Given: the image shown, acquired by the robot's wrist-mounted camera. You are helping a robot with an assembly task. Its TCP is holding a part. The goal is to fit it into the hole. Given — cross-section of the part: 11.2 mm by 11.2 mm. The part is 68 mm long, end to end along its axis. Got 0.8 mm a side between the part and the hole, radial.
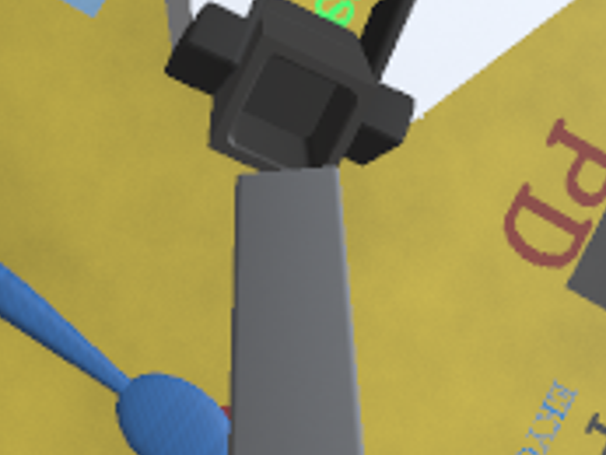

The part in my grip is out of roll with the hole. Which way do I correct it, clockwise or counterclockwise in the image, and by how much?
Clockwise, by 31°.
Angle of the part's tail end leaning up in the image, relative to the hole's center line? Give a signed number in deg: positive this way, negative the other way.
-17
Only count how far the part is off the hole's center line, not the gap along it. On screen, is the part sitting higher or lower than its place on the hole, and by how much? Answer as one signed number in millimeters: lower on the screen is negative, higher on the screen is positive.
-3 mm
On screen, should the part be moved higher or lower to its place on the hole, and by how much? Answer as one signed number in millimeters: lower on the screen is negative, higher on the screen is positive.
+3 mm
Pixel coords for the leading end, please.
(291, 212)
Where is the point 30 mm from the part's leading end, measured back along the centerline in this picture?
(297, 400)
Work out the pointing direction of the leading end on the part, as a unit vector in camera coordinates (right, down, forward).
[-0.01, -0.55, 0.83]
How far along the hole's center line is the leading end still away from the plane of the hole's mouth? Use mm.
Unclear when looking along the axis: about 25 to 44 mm. A side view would settle it.
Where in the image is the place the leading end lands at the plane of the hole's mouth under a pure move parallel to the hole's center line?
(283, 140)
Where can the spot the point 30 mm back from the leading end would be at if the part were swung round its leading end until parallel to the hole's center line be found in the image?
(302, 317)
